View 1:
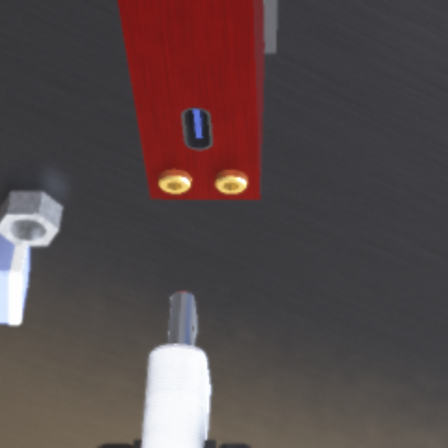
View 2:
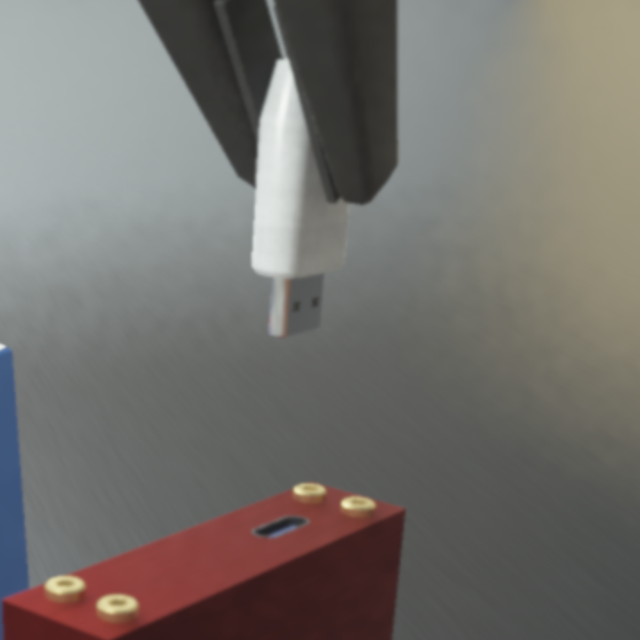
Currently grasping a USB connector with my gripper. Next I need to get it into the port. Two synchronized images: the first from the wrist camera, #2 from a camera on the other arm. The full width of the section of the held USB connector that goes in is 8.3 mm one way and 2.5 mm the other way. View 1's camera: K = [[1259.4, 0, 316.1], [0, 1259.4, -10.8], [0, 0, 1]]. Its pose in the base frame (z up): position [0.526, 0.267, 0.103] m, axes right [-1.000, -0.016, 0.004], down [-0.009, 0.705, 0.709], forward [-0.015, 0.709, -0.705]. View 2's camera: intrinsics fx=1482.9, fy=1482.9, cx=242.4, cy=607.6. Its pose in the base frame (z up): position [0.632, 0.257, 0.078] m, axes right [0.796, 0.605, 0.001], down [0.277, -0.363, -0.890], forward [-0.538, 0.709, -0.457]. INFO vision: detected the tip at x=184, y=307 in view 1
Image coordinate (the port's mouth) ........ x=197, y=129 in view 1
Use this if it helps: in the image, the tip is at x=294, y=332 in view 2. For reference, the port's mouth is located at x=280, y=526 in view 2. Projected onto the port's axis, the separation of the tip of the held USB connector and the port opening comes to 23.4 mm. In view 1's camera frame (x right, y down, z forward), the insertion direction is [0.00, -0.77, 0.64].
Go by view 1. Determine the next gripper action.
It's lined up and straight, so guide it straight in.
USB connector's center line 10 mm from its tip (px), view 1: x=178, y=395
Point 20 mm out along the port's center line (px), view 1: x=187, y=279
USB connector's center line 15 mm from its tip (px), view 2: x=304, y=195
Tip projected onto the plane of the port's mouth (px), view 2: x=280, y=527
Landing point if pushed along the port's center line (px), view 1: x=196, y=128
